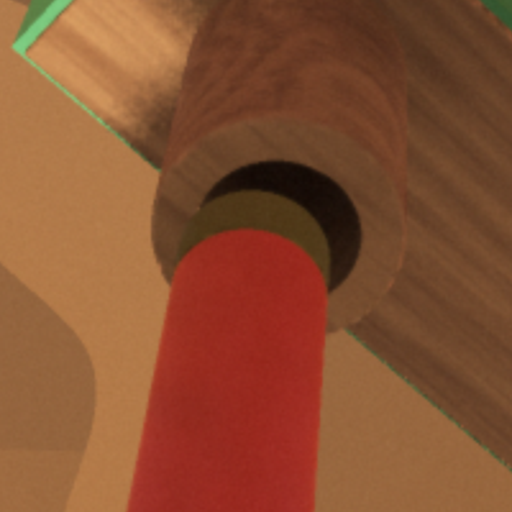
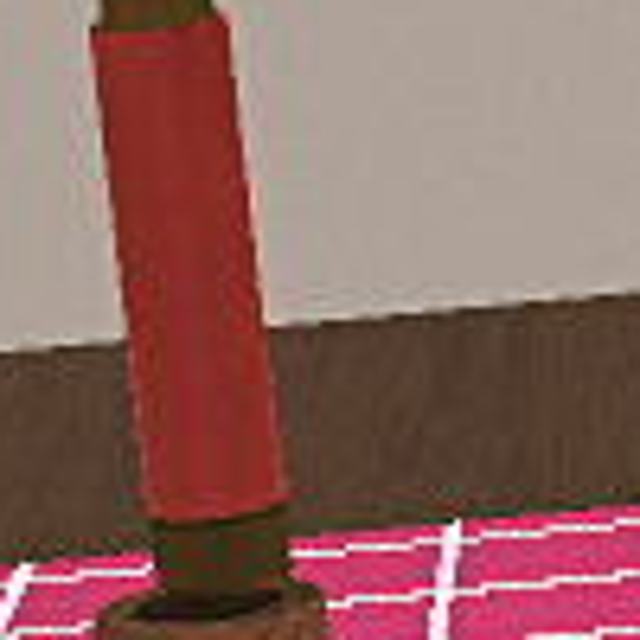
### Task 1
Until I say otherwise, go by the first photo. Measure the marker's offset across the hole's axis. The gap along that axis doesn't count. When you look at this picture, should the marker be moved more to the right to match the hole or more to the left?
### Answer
right
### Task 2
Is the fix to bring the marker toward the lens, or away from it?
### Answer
Toward the lens, 1 mm.
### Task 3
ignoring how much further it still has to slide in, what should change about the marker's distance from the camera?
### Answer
make it closer
